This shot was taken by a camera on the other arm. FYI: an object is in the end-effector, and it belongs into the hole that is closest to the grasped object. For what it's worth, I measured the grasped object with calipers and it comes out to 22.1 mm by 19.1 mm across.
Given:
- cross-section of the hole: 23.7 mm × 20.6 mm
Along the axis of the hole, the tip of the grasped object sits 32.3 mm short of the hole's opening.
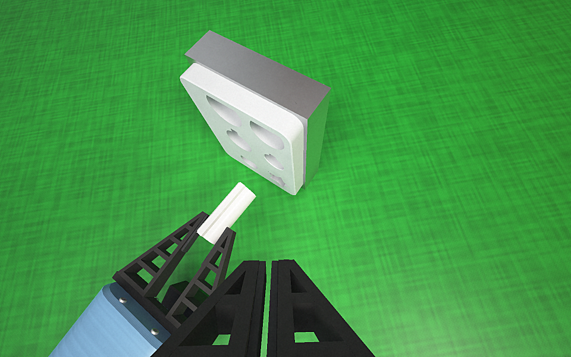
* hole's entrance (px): [273, 162]
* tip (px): [247, 189]
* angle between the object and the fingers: 7.1°
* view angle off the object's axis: 84.2°
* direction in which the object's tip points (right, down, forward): [0.61, -0.76, 0.23]
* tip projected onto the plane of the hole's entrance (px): [269, 160]
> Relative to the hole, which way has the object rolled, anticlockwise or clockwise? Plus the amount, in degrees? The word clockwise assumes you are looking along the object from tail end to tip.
7.9° anticlockwise
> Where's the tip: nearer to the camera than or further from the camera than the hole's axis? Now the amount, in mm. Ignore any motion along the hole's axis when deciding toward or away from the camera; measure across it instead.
Hard to tell from this view: somewhere between 2.0 mm further and 15.0 mm further. A closer look or another angle would help.
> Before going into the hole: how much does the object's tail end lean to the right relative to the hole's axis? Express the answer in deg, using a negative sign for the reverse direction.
-3.1
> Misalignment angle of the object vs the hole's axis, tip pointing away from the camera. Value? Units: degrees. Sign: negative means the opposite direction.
-2.1
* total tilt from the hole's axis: 3.7°
